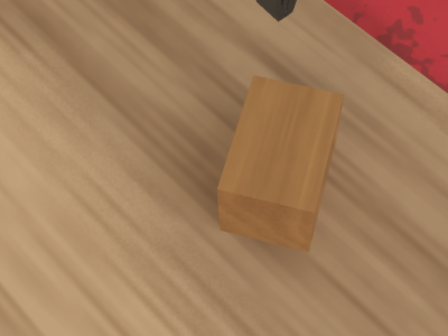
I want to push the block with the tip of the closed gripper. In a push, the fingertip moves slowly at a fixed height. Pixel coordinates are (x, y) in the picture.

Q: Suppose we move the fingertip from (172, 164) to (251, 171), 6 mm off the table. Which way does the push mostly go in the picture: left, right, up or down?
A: right

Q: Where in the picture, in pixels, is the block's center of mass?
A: (281, 163)

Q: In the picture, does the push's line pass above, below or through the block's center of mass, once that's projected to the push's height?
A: Through it

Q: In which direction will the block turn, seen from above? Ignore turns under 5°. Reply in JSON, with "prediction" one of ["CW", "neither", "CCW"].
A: {"prediction": "neither"}
